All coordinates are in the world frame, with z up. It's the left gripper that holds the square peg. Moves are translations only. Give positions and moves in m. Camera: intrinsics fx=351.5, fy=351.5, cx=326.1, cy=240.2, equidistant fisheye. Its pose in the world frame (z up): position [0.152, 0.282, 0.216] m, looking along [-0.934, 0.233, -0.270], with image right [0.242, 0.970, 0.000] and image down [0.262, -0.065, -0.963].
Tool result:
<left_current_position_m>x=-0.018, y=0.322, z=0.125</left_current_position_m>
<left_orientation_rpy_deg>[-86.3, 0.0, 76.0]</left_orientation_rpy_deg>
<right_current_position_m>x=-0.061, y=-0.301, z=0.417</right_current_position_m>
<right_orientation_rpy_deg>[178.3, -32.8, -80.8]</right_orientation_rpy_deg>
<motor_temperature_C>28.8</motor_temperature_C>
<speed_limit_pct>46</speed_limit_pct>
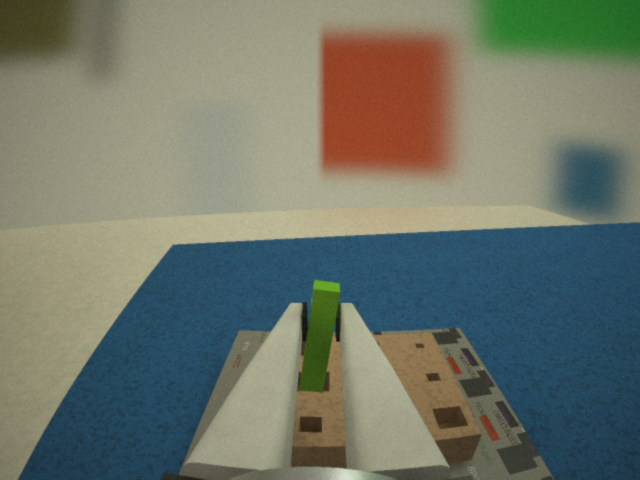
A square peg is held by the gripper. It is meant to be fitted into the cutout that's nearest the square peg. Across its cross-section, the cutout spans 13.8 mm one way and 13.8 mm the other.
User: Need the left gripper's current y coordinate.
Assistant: 0.322 m

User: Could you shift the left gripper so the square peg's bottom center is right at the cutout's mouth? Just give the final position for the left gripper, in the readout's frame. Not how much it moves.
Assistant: x=-0.012, y=0.319, z=0.098

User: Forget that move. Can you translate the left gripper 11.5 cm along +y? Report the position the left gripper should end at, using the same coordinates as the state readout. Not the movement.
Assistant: x=-0.018, y=0.437, z=0.125
